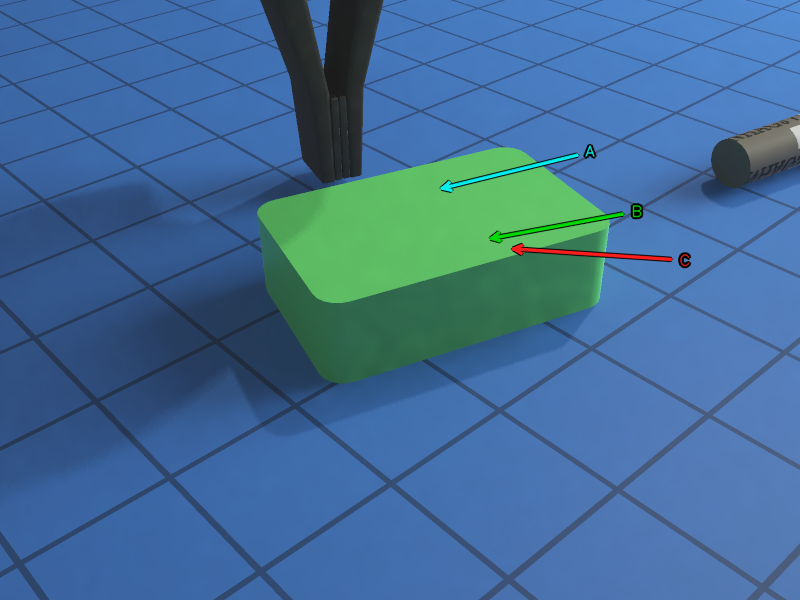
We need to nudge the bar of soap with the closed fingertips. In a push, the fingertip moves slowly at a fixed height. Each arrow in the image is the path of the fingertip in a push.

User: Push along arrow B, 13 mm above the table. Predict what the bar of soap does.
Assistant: It slides along with almost no turn.

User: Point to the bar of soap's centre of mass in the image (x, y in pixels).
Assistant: (430, 253)
